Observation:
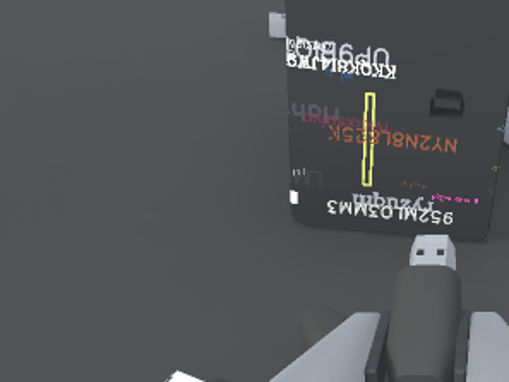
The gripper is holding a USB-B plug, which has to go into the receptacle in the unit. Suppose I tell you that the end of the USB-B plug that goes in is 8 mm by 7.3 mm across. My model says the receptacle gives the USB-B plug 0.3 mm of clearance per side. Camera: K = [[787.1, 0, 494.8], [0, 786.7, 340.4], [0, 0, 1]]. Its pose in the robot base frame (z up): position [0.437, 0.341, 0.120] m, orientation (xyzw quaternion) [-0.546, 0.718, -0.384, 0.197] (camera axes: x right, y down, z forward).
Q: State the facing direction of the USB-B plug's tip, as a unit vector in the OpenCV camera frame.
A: [0.00, -0.66, 0.75]
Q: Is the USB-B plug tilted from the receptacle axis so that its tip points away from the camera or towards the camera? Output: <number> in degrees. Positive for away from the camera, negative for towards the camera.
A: -2
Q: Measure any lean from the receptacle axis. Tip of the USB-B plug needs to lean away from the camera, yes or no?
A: Yes
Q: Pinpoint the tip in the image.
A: (433, 250)
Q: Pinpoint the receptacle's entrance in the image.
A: (447, 105)
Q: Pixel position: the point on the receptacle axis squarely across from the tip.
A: (445, 251)
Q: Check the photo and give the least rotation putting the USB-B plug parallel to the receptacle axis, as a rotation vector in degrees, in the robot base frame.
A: [1, 2, 2]
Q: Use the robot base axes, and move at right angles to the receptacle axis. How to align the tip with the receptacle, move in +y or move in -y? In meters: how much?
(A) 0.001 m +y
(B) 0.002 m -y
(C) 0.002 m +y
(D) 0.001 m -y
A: B
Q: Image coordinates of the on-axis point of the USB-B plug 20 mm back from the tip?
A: (426, 320)
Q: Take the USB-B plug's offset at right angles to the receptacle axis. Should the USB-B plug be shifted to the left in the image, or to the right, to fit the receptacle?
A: It should be shifted to the right.
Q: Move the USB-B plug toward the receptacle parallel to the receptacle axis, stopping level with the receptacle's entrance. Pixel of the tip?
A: (438, 104)
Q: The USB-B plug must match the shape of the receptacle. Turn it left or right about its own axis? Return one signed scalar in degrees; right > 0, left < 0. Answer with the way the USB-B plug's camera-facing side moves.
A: 8
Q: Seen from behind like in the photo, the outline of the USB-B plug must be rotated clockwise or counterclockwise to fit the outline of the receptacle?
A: clockwise
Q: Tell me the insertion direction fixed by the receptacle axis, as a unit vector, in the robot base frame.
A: [0.96, -0.29, 0.00]
